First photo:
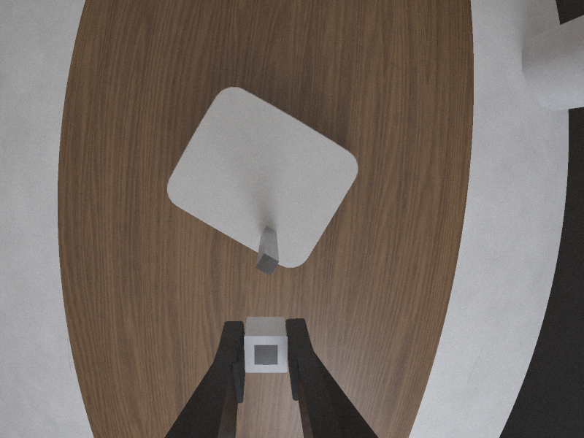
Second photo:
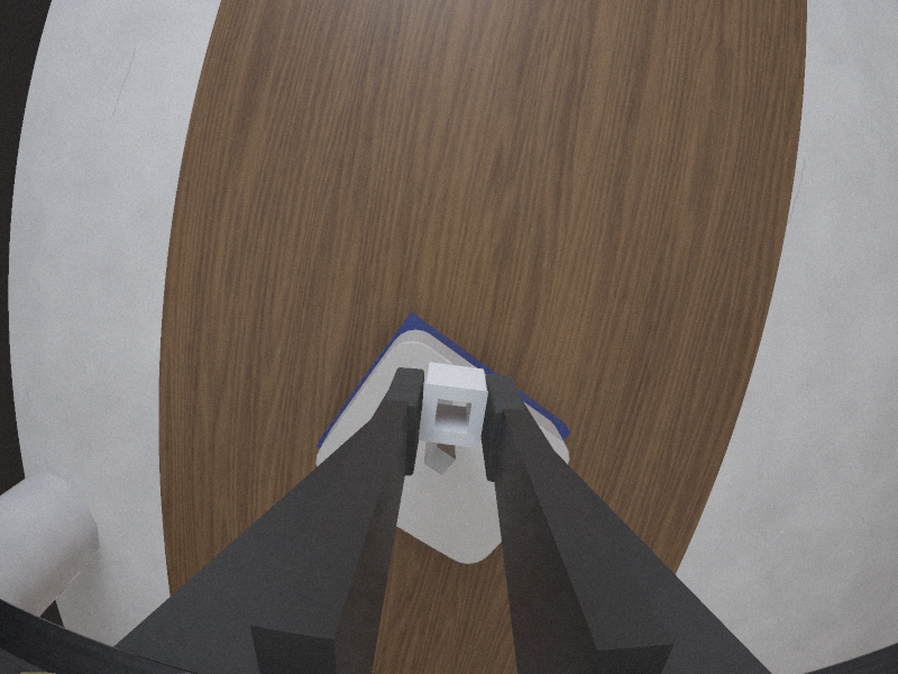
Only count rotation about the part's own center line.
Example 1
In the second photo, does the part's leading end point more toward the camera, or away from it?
Away
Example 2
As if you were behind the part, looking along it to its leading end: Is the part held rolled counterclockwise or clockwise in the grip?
Clockwise
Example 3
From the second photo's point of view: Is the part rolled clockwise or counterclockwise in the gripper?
Clockwise
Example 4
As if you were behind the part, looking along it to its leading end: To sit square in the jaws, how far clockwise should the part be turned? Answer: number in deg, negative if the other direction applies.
-3
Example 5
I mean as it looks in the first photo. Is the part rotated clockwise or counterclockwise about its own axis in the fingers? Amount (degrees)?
3° clockwise
